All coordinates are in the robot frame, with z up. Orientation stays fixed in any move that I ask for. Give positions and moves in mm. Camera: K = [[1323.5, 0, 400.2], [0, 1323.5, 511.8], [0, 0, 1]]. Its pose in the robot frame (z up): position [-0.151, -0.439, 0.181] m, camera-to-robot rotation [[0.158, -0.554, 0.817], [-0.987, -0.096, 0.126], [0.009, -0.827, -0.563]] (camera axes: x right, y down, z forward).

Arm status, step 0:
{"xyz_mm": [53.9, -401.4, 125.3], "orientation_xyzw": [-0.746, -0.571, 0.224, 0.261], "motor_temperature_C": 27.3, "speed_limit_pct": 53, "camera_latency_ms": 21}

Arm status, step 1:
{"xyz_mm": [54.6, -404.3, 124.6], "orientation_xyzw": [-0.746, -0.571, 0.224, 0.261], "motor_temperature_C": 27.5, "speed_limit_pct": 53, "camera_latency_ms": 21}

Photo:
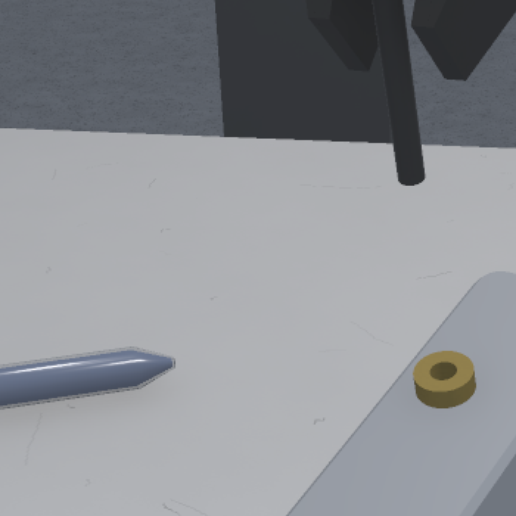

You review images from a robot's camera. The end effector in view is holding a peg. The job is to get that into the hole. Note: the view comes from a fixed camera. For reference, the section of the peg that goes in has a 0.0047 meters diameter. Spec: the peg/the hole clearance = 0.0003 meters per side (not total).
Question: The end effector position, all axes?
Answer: [54.6, -404.3, 124.6]
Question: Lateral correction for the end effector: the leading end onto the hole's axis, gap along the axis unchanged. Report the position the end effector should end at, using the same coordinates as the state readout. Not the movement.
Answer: [53.5, -405.5, 124.4]
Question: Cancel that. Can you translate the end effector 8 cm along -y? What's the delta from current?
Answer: [0.0, -80.0, 0.0]
